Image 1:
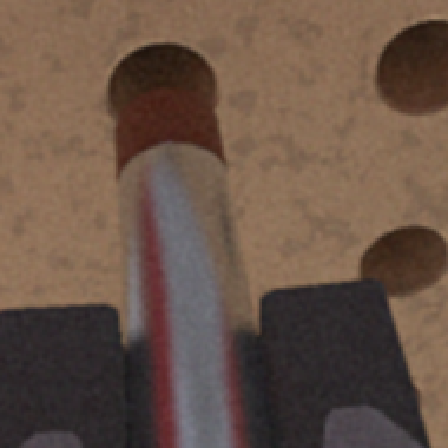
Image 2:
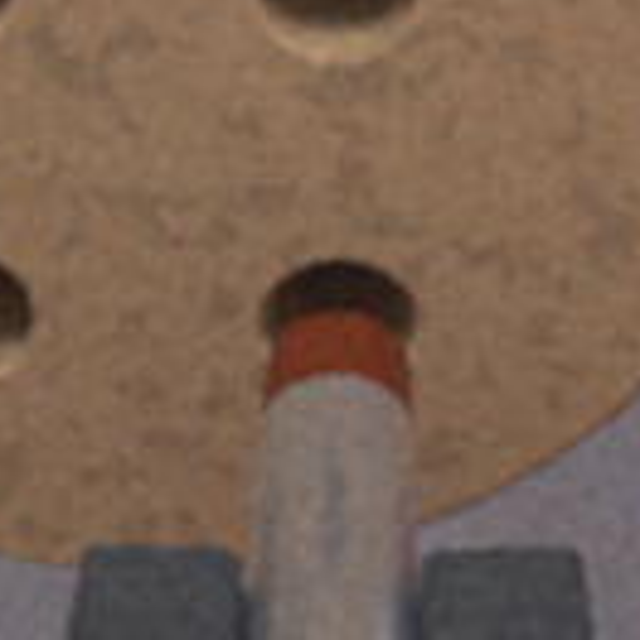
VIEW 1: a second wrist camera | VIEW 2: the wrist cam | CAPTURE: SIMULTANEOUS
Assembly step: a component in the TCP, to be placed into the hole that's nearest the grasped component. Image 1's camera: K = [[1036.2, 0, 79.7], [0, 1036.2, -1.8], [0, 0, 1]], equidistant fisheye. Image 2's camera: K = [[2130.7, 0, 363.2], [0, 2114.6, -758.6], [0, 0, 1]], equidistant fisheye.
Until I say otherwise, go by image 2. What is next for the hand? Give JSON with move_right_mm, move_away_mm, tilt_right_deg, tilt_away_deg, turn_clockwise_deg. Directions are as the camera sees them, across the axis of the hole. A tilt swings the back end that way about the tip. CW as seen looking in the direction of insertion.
{"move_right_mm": 0.0, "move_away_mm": 0.2, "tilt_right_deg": 0, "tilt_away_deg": 0, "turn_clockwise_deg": 0}
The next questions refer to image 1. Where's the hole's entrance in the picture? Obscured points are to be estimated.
(162, 91)
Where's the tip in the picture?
(166, 129)
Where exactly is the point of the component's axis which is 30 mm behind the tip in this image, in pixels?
(192, 356)
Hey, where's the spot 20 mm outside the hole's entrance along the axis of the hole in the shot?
(176, 216)
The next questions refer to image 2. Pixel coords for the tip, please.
(338, 369)
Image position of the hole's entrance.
(339, 327)
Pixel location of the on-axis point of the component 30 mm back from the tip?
(332, 614)
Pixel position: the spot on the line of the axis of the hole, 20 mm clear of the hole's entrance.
(335, 471)
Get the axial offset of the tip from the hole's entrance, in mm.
7 mm
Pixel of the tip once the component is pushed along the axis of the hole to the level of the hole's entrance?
(339, 325)
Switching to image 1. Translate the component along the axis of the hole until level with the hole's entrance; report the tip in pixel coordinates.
(162, 92)
